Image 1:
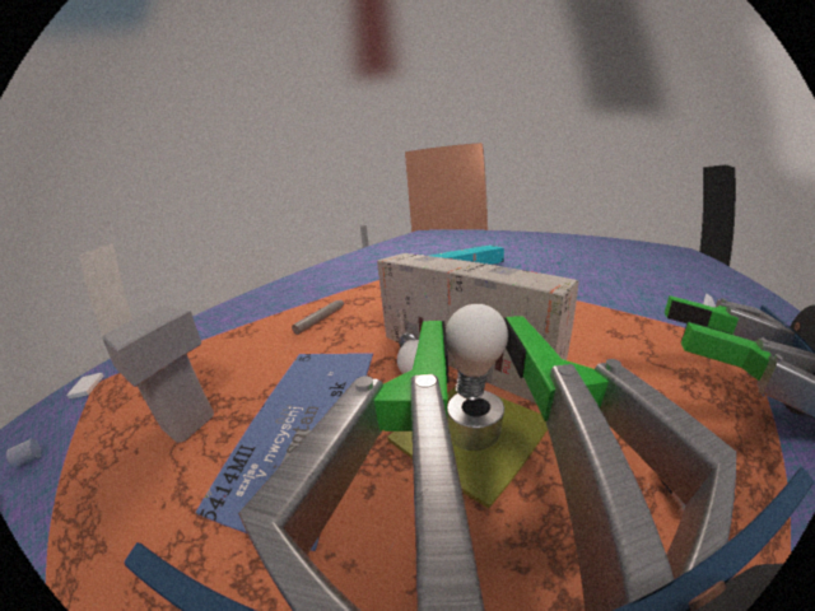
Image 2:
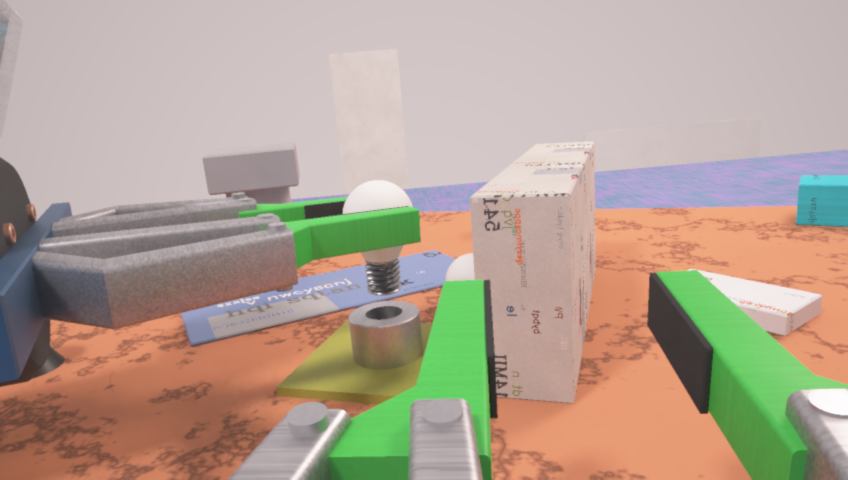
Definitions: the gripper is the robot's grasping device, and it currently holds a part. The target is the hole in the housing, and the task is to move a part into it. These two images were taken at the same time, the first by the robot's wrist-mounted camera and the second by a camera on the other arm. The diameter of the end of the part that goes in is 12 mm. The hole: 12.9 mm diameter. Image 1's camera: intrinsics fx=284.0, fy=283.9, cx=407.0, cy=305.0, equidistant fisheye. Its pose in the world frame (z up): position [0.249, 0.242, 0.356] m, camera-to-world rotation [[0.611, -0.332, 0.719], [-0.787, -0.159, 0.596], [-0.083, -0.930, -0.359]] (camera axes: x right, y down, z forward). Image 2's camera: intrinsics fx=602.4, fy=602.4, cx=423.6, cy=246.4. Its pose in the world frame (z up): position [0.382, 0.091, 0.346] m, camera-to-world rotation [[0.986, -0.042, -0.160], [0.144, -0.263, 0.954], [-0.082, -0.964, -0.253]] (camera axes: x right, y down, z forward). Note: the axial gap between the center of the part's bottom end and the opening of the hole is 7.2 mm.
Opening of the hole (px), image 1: (476, 406)
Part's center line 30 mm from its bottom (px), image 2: (377, 205)
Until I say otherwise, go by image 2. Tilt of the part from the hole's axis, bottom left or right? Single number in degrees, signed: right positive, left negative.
-1.3
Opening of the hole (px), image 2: (383, 312)
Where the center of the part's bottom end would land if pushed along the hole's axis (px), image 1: (469, 404)
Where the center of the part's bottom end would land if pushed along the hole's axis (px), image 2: (386, 309)
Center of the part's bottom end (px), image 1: (470, 391)
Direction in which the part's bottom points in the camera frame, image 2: [0.05, 0.95, 0.31]
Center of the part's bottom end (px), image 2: (384, 289)
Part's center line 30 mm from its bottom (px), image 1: (477, 326)
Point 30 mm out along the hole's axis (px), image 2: (374, 227)
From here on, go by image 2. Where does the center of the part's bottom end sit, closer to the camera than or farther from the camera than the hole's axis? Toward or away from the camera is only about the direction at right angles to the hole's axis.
Farther
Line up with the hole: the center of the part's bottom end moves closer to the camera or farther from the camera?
Closer
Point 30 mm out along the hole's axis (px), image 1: (479, 346)
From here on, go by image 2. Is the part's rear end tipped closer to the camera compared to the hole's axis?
Yes
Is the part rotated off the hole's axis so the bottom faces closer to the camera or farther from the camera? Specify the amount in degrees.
Farther, 3.5°
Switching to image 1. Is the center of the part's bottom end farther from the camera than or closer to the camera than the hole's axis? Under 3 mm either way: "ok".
ok
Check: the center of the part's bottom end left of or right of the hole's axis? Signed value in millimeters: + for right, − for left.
-3
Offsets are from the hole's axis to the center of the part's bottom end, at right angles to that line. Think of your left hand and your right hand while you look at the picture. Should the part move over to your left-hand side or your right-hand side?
It should move over to the right-hand side.
